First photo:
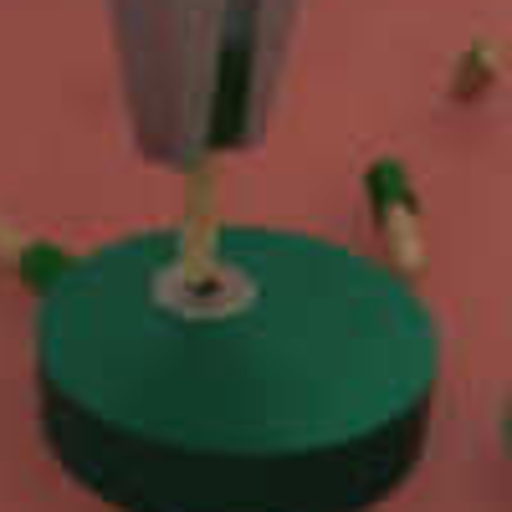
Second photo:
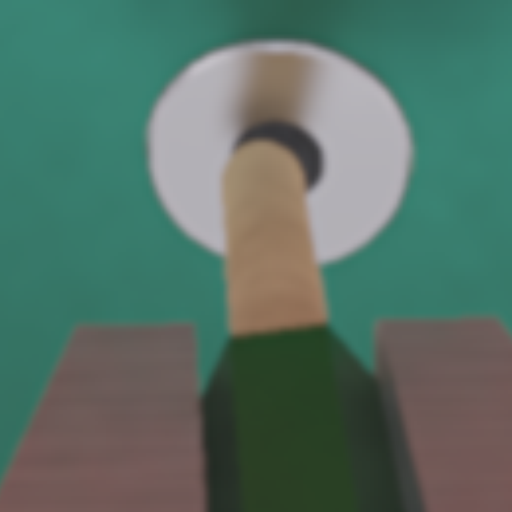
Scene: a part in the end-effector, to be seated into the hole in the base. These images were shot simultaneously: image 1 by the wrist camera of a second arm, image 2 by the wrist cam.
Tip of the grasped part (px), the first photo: [196, 281]
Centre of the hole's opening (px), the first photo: [203, 286]
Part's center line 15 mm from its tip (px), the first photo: [199, 210]
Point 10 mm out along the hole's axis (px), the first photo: [204, 242]
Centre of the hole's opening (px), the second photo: [277, 161]
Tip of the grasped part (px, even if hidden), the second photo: [259, 164]
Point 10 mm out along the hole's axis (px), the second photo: [271, 242]
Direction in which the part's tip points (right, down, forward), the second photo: [-0.02, -0.29, 0.96]
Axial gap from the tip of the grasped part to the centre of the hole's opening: 1.4 mm
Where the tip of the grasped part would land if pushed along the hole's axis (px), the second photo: [260, 154]
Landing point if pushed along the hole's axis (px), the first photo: [196, 287]
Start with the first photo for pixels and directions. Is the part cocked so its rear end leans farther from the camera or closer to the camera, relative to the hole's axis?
Farther
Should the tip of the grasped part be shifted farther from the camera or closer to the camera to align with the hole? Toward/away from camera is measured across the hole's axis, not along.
Farther
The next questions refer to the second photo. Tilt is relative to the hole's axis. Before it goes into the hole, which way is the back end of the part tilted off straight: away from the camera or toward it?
The back end is tilted 5.5° toward the camera.
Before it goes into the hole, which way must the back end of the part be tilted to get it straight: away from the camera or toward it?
The back end must be tilted 5.5° away from the camera.
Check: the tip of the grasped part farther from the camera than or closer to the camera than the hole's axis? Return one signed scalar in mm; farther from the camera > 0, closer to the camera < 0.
-0.5
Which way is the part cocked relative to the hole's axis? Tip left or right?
Left
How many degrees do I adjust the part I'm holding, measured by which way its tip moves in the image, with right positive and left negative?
6.1°
